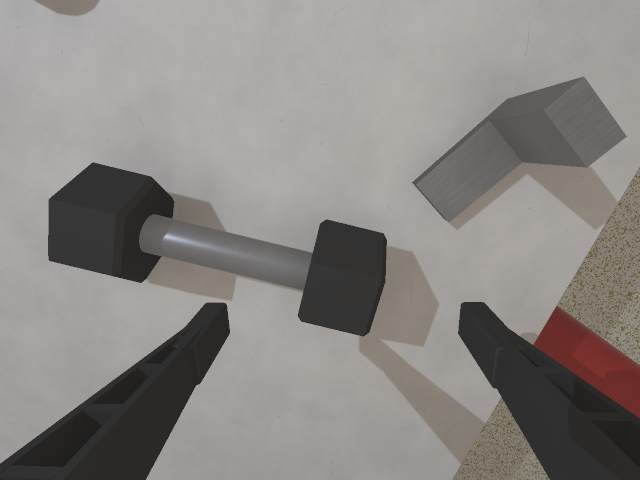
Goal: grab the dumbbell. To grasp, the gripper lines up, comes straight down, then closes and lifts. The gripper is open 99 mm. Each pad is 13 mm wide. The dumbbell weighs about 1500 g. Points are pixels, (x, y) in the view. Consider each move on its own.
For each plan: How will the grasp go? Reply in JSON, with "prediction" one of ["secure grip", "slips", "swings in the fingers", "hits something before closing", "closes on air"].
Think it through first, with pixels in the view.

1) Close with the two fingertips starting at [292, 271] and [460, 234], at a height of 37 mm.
Way in: a finger hits the dumbbell at [273, 270].
Answer: {"prediction": "hits something before closing"}

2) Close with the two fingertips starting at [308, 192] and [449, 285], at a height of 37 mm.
Way in: clear.
The fingers overlap it by 10 mm from their tips.
They meet a corner or a slope.
That's too steep for friction to hold.
Answer: {"prediction": "slips"}
